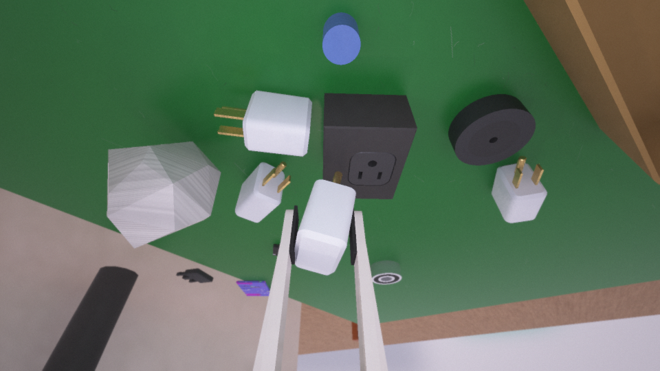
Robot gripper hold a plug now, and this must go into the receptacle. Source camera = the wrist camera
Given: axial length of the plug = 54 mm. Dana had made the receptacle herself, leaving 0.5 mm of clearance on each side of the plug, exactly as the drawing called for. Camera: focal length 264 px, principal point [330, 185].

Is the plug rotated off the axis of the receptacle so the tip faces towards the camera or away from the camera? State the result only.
away
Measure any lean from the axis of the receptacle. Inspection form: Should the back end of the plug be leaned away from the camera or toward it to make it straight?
The back end should be leaned 6° away from the camera.
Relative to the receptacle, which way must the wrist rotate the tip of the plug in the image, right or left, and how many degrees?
Left, 11 degrees
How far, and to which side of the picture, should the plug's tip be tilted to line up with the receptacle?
11° to the left
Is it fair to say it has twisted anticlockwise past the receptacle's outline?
No
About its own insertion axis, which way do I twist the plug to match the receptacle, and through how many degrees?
Counterclockwise, through 9 degrees.
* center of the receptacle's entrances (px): [371, 170]
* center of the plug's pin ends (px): [336, 180]
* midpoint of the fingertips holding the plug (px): [323, 212]
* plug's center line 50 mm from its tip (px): [318, 250]
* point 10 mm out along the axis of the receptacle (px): [372, 182]
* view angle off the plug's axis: 45 degrees
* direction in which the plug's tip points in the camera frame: [0.20, -0.70, 0.69]
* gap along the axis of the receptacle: 9.3 mm
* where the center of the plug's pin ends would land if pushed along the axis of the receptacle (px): [336, 169]
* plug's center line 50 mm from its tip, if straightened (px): [338, 256]
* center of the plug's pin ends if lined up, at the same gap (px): [372, 181]
